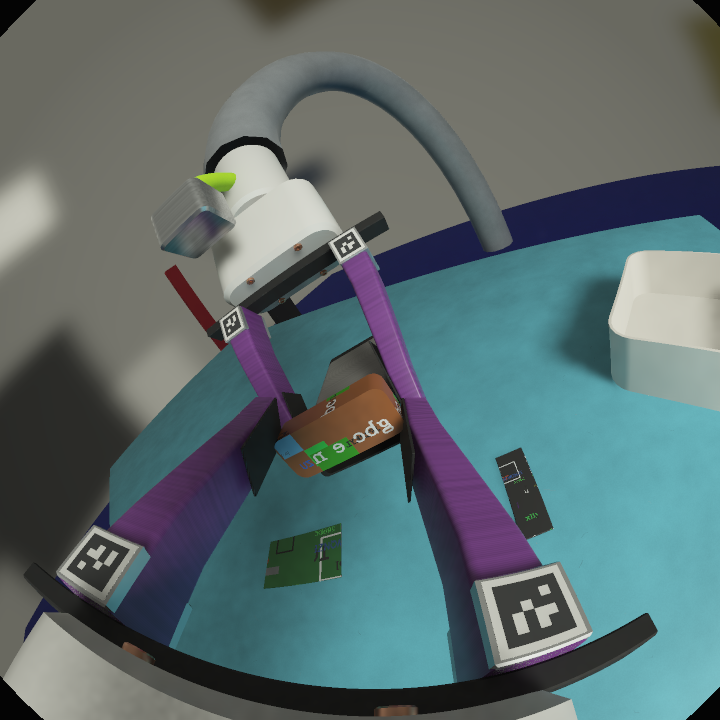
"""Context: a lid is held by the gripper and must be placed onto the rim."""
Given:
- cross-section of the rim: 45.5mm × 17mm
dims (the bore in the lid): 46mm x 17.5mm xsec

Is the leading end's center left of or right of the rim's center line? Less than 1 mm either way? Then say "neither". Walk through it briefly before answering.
Leading end at (339, 418), rim at (355, 447)
Gap along the axis ≈ 2.4 mm
Pushed straight on, it lands at (339, 416)
Its miss has a component of 19.5 px left
Scale that way ≈ 2.31 px/mm
Offset = 19.5 / 2.31 = 8.4 mm
Final answer: Left
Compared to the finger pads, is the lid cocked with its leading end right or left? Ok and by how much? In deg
Left, 2°
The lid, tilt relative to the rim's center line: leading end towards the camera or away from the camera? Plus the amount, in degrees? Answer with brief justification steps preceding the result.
Leading end at (339, 418)
10 mm back along its center line: (337, 432)
If it were straight, that would be at (337, 431)
The difference has a component of 0.2 px away from the camera
At about 2.15 px/mm, that's 0.2 / 2.15 = 0.1 mm
Its back end leans asin(0.1 / 10) = 1° that way, so its leading end points towards the camera
Final answer: Towards, 1°
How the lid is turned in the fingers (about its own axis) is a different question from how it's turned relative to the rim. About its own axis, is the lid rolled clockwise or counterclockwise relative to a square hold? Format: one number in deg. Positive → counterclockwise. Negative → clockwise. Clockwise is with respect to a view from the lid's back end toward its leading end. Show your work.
Across its leading end, its midline runs from (293, 443) to (391, 389)
Square in the fingers, that would run from (281, 418) to (399, 417)
So it's rolled about 31° counterclockwise
Final answer: 31
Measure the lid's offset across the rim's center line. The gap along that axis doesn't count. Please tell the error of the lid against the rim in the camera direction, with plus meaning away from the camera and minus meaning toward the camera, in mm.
-15.2 mm
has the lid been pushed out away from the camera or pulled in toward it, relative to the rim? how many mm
pulled in toward the camera, 15.2 mm
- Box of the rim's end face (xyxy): [304, 410, 409, 477]
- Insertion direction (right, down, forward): [0.01, -0.32, 0.95]
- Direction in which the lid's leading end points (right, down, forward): [-0.01, -0.33, 0.94]
